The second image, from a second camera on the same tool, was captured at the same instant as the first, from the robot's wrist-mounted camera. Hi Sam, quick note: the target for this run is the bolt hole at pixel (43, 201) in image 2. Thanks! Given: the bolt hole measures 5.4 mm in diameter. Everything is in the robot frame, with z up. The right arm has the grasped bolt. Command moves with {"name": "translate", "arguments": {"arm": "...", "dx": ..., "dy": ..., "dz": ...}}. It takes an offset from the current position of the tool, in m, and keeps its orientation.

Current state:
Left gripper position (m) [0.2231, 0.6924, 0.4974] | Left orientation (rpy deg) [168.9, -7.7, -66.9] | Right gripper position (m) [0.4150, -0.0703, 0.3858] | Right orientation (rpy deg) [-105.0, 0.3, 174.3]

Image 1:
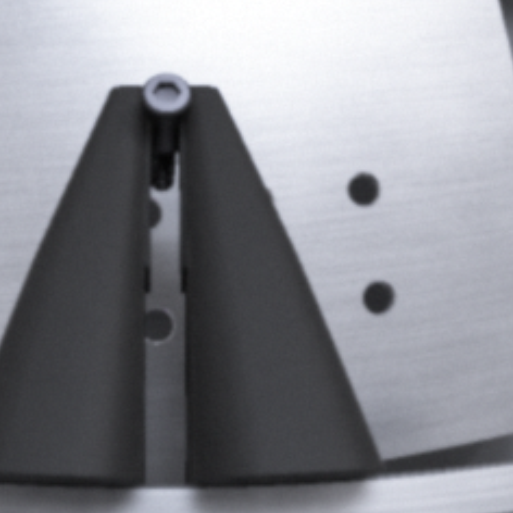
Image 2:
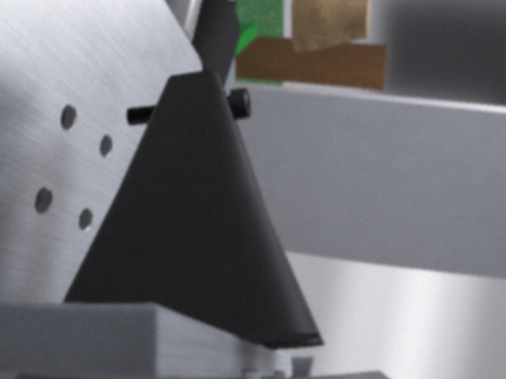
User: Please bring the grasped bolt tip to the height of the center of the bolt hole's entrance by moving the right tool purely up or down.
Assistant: {"name": "translate", "arguments": {"arm": "right", "dx": 0.0000, "dy": 0.0000, "dz": -0.0124}}

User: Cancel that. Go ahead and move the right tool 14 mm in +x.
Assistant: {"name": "translate", "arguments": {"arm": "right", "dx": 0.0140, "dy": 0.0000, "dz": 0.0000}}

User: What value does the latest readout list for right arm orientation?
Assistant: [-105.0, 0.3, 174.3]
